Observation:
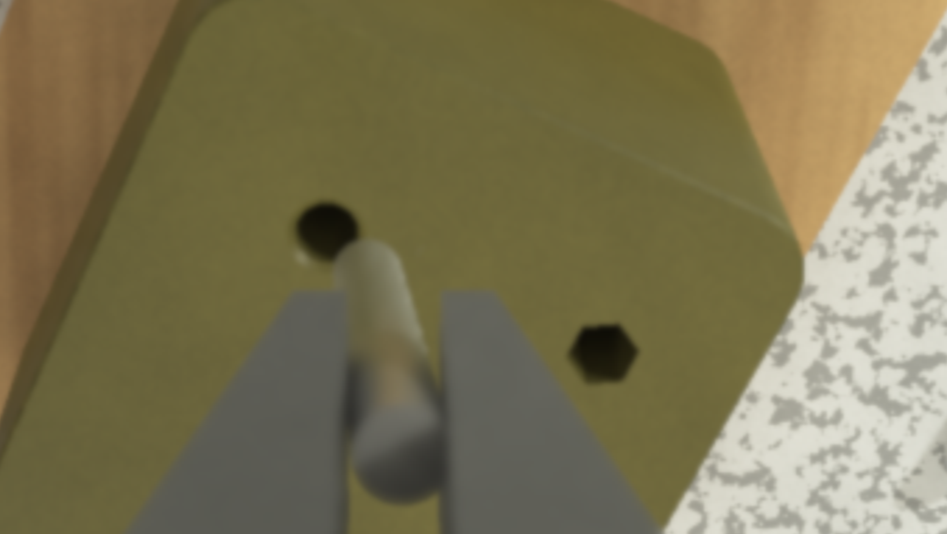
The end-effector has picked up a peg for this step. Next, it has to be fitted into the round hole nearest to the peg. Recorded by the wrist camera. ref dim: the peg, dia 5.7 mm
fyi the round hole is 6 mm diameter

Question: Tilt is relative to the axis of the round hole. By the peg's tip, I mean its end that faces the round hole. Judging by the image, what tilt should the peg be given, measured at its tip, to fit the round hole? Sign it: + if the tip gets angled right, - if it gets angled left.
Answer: 2°
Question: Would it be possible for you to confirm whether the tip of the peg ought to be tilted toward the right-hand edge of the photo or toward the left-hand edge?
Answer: It ought to be tilted toward the right-hand edge.
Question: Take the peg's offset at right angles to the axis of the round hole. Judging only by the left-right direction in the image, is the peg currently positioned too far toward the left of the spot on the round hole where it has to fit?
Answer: No
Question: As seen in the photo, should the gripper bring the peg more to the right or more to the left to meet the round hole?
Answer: It should bring it more to the left.
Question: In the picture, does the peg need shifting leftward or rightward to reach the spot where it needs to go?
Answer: It needs shifting leftward.
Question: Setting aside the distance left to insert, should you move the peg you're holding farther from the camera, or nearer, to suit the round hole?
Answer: Farther
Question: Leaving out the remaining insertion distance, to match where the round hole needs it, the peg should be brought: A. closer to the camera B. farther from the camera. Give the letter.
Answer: B
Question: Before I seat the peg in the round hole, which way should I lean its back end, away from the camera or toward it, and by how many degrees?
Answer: Away from the camera, by 14 degrees.
